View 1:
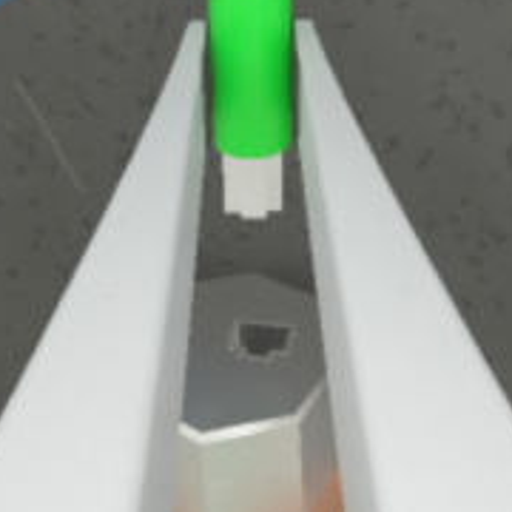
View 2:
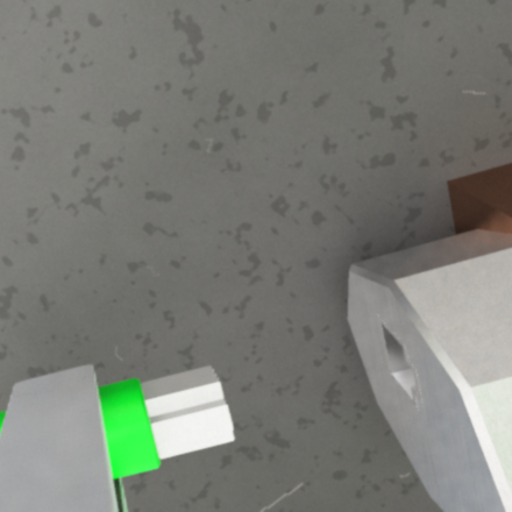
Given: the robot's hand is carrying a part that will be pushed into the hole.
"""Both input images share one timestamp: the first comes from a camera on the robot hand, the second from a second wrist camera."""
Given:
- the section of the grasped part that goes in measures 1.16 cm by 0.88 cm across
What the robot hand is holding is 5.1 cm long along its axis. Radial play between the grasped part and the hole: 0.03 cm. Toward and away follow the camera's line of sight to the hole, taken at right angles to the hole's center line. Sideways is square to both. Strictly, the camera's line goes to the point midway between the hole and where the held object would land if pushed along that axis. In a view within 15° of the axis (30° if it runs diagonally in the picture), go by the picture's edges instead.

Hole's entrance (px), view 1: (260, 336)
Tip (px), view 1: (253, 202)
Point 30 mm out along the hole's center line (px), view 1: (252, 222)
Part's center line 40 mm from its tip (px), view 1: (250, 27)
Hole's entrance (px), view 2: (397, 360)
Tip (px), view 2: (223, 401)
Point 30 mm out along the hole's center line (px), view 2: (245, 401)
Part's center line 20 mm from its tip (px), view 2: (125, 426)
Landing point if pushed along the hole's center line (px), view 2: (393, 355)
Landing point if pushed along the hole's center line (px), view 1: (262, 332)

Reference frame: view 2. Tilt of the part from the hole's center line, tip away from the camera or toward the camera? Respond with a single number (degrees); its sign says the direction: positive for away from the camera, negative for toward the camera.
4

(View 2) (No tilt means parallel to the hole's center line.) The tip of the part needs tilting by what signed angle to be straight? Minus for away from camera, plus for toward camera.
+4°

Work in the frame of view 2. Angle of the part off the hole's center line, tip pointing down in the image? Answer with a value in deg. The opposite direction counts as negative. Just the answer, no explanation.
1

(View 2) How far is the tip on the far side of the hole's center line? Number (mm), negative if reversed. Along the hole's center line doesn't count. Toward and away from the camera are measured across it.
1

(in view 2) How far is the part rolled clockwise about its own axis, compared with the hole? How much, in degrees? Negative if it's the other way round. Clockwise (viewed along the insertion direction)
-13

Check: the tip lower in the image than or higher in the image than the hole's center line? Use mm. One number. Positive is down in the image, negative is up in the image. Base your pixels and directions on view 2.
-1
